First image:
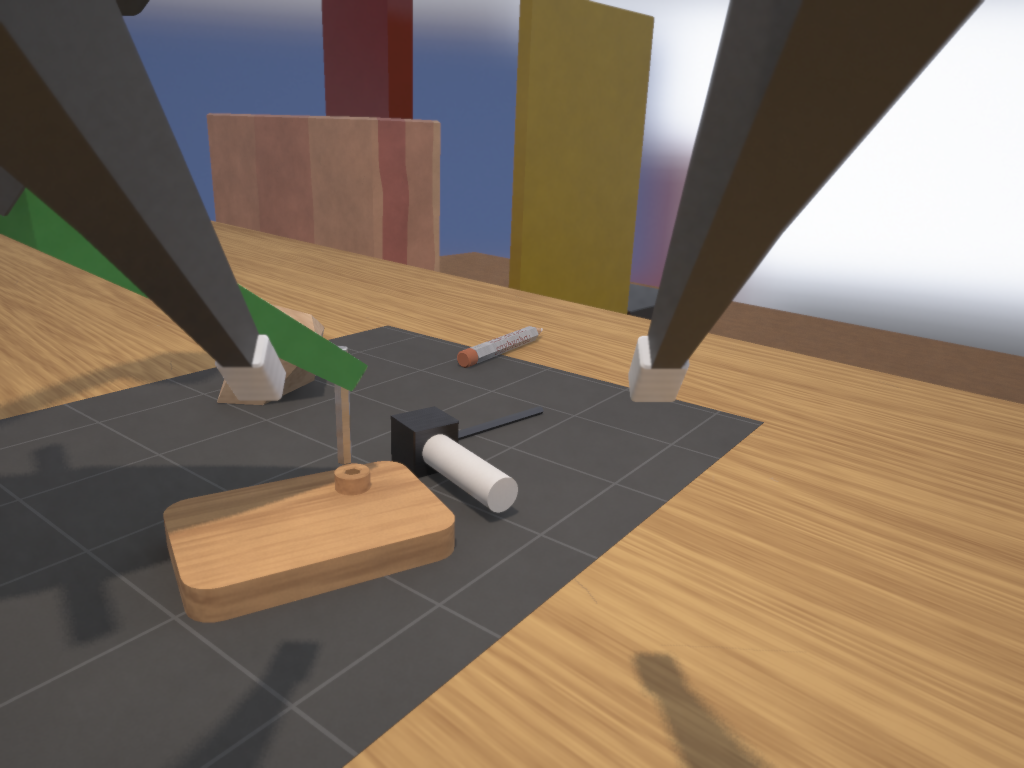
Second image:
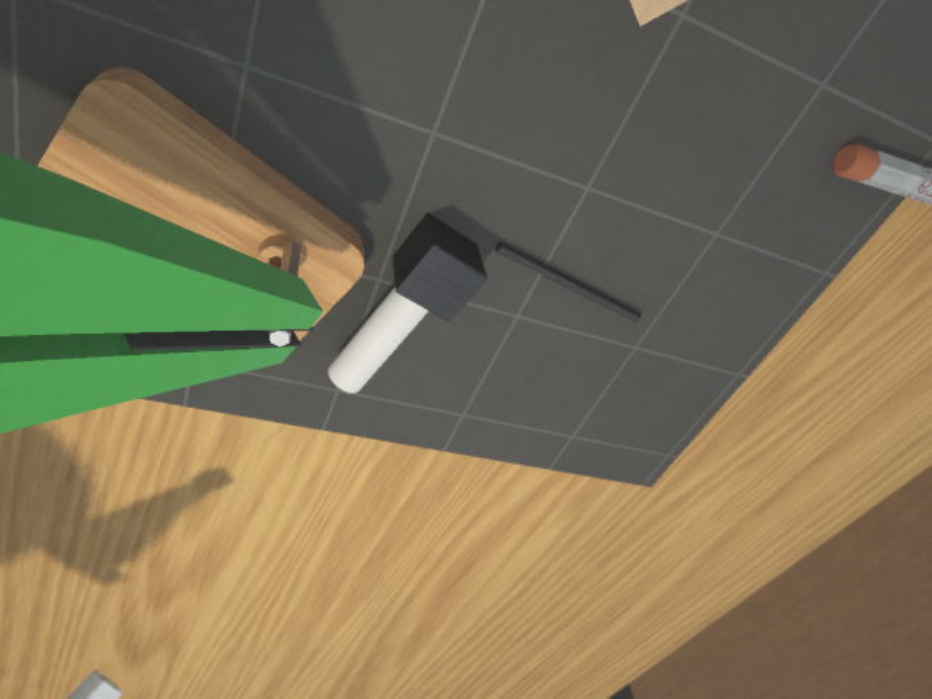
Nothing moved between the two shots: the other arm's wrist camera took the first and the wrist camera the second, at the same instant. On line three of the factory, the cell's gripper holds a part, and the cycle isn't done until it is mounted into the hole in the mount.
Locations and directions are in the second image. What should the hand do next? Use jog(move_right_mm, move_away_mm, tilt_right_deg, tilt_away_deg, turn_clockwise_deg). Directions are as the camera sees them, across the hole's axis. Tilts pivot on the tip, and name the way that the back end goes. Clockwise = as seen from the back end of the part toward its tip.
jog(-3.2, 6.8, 0, 1, 5)
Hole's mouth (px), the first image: (352, 470)
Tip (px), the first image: (345, 461)
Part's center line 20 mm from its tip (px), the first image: (342, 409)
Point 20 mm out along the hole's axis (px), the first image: (350, 417)
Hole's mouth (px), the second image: (277, 265)
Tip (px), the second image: (293, 247)
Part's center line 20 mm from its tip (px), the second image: (287, 286)
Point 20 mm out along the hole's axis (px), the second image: (270, 305)
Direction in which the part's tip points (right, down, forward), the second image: [-0.14, -0.62, 0.77]
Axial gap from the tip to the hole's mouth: 0.2 mm
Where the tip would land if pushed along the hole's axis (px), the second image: (293, 247)
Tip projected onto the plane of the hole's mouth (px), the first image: (345, 462)
